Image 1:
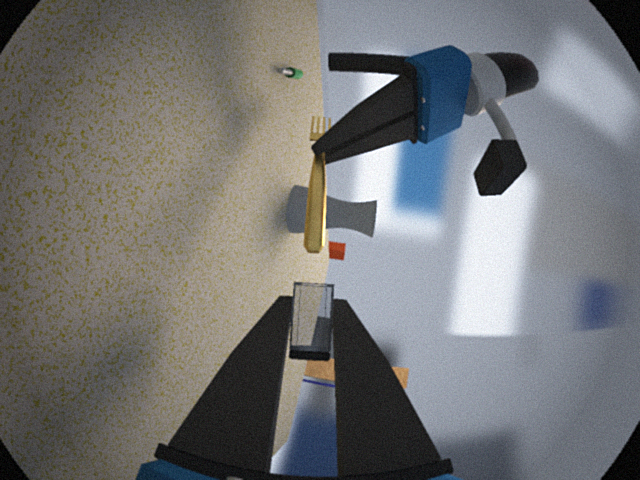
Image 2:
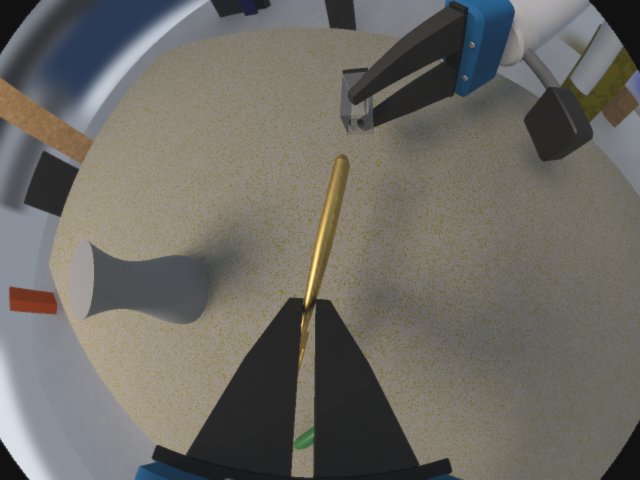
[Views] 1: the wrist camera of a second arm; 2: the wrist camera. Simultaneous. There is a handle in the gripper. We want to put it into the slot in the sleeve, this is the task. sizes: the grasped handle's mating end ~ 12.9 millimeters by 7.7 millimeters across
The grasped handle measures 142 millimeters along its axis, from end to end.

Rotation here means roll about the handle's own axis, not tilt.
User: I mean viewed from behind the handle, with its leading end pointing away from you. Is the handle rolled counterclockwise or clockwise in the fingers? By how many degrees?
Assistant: Counterclockwise, 24.2°

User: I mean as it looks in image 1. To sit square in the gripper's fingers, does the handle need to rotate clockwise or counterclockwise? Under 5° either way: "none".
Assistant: Counterclockwise

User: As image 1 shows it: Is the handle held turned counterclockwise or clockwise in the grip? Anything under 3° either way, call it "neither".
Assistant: Clockwise
